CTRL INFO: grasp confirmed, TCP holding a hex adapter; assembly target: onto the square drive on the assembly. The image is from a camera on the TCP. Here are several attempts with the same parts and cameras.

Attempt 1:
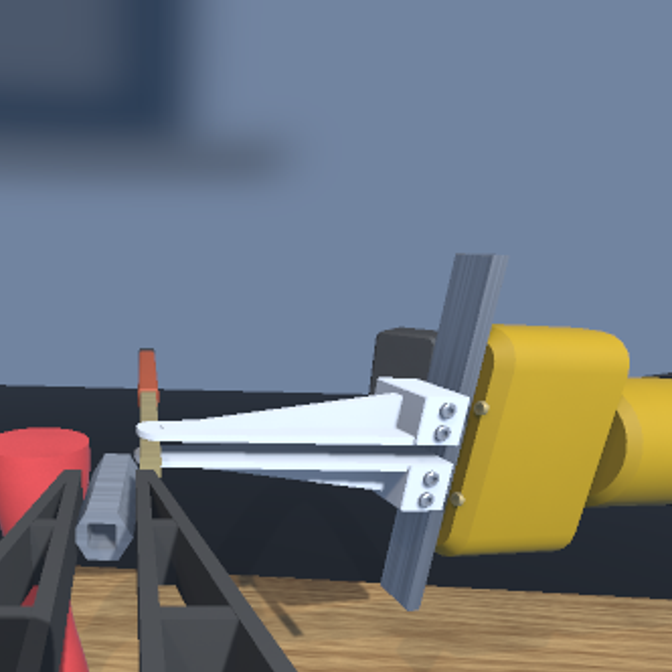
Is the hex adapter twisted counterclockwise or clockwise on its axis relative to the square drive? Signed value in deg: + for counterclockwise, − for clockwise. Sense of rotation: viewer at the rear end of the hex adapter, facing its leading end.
0
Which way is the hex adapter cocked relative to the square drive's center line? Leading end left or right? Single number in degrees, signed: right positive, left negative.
3
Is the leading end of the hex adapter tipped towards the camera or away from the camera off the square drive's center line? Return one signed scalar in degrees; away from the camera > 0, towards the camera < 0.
0
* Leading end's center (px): (117, 473)

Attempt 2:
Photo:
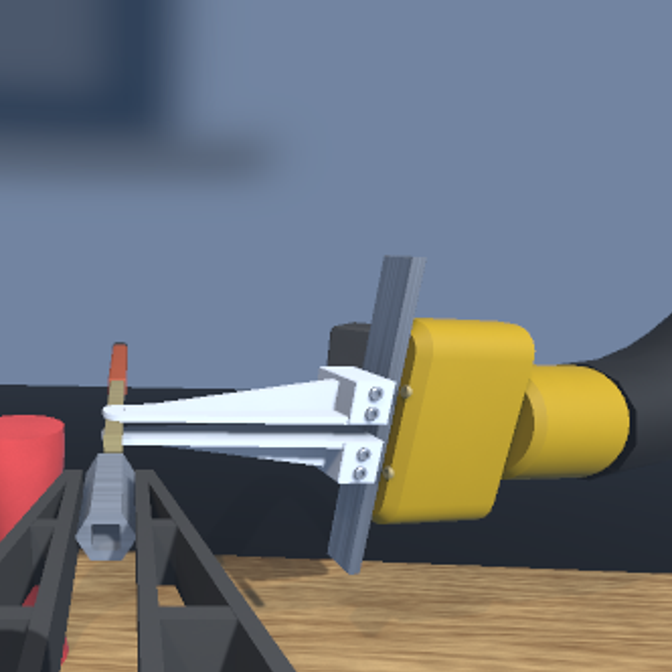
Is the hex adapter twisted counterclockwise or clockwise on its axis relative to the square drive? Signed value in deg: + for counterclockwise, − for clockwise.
0
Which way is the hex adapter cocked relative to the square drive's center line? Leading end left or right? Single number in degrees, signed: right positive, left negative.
0
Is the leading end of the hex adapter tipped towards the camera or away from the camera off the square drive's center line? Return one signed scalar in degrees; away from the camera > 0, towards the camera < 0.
0
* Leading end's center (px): (110, 473)

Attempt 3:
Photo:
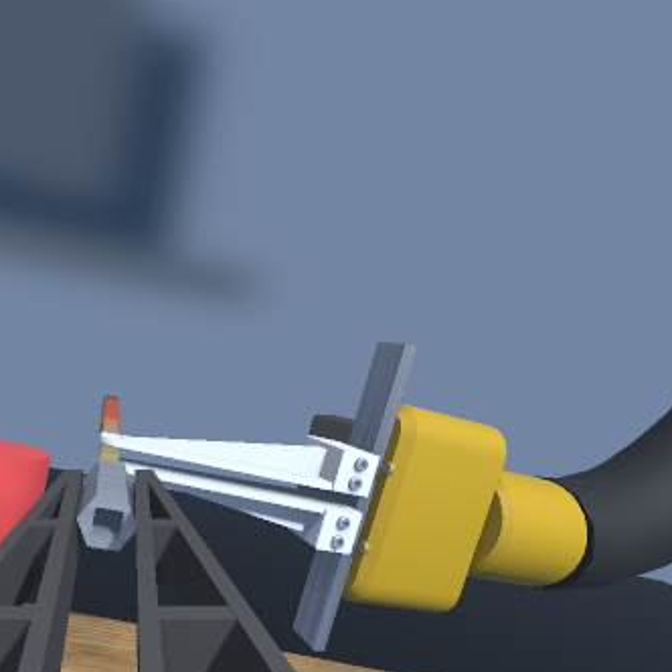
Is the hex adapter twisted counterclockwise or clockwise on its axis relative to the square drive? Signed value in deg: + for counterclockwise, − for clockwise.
0
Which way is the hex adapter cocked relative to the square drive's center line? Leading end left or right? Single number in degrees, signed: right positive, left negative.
0
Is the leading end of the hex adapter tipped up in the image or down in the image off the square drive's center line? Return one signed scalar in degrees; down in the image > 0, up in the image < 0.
0
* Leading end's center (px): (108, 481)

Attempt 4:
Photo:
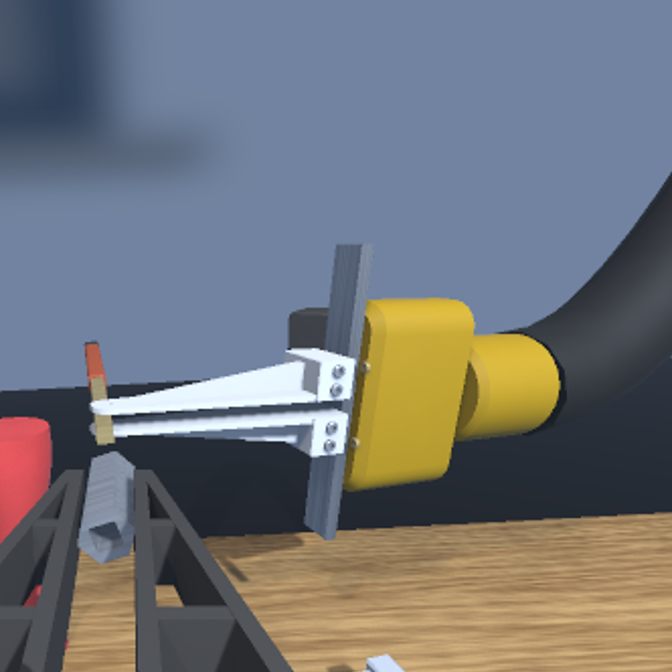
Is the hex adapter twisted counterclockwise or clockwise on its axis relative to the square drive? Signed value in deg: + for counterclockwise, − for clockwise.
16
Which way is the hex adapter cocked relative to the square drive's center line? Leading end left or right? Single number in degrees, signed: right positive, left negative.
5
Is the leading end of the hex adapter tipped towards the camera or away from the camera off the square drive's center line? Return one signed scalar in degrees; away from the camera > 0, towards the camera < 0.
1
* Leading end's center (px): (111, 473)

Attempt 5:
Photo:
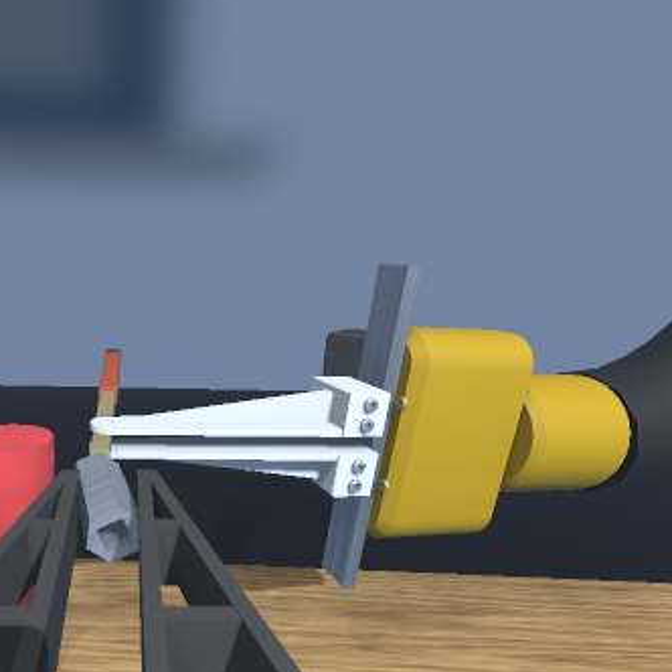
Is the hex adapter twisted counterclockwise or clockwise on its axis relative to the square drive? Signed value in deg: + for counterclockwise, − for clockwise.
22
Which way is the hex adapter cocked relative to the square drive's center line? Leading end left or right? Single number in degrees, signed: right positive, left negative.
-10
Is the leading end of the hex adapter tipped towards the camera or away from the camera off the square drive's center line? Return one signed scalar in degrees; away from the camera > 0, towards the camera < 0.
2
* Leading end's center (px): (96, 473)
